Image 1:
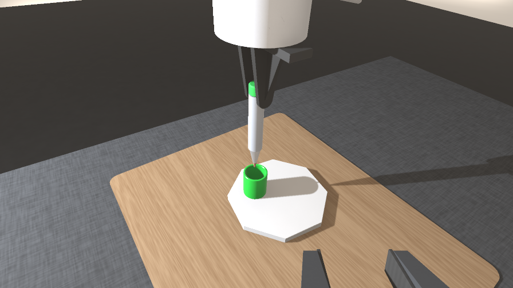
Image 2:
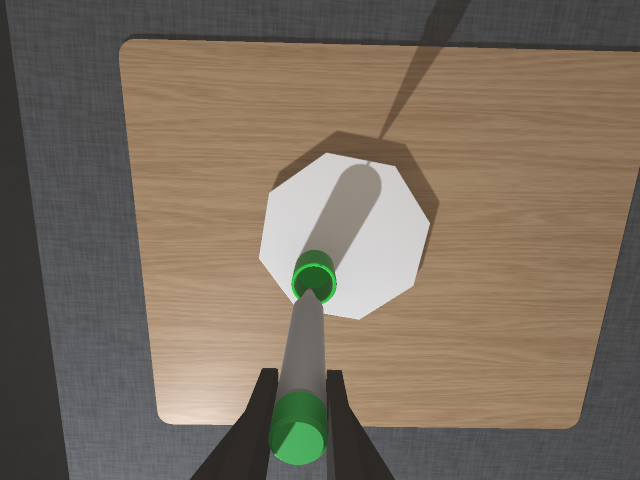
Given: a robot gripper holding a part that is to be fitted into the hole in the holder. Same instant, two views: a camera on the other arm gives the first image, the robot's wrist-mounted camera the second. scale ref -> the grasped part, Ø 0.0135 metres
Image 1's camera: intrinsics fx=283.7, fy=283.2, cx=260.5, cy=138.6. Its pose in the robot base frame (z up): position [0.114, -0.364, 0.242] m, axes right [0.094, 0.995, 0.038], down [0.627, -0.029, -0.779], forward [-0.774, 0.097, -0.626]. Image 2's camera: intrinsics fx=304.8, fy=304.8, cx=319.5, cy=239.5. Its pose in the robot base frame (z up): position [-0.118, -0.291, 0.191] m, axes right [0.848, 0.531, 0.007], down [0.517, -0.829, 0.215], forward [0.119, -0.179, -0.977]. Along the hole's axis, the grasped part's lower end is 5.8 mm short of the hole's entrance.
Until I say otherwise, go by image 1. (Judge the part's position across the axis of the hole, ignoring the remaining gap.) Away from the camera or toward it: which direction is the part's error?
Away from the camera.
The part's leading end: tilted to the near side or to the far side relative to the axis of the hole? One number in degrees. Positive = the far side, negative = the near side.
0.0
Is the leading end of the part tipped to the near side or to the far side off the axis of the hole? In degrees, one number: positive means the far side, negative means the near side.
0.0
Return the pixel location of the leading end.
(254, 166)
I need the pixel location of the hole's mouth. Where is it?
(255, 171)
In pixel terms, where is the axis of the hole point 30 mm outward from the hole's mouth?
(256, 149)
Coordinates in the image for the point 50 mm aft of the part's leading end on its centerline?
(255, 126)
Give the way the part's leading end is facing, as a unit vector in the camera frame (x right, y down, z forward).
[-0.03, 0.78, 0.63]
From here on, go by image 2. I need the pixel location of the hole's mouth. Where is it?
(313, 284)
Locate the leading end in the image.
(309, 288)
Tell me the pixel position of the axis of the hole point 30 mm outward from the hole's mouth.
(313, 308)
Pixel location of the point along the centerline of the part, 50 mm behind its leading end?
(305, 339)
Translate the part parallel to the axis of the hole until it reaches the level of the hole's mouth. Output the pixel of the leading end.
(310, 284)
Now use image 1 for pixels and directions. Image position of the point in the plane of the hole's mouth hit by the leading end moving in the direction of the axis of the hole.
(254, 170)
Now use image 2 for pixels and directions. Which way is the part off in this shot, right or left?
It's off to the left.
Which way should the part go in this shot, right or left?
It should go right.
